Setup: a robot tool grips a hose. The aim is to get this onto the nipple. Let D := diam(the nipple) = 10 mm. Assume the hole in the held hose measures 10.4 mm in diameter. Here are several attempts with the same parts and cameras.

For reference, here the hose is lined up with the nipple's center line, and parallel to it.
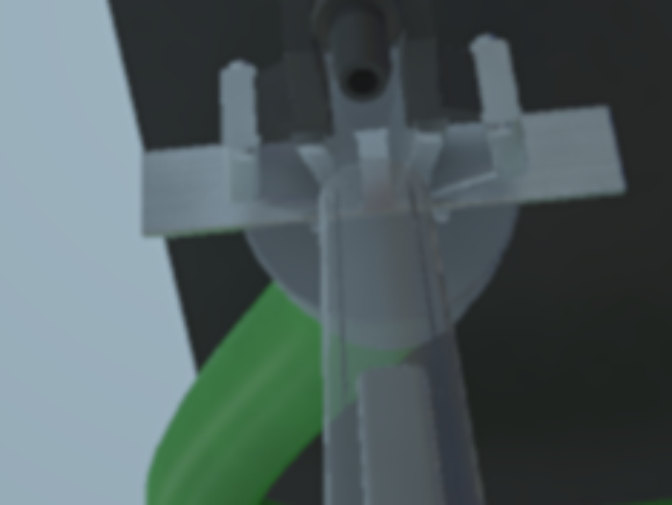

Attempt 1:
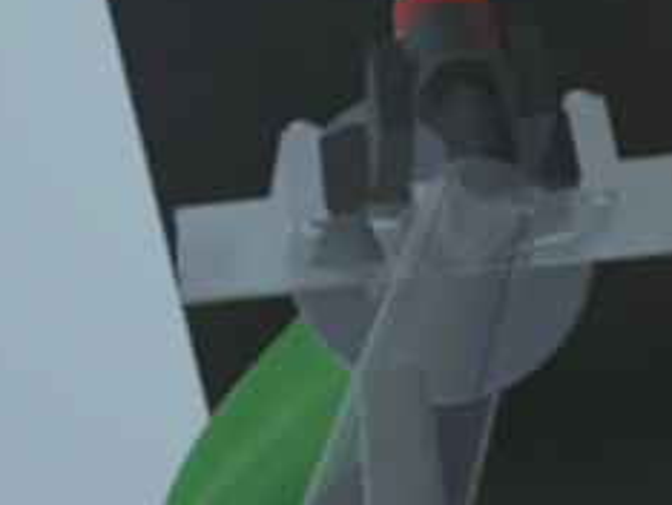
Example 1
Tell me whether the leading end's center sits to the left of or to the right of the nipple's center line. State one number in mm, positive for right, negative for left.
-1.4

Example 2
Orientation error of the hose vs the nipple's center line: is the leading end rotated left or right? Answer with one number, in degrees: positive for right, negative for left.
21.7

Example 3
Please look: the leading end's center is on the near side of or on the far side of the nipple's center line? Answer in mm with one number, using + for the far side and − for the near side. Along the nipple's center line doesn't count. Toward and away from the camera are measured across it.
-0.5
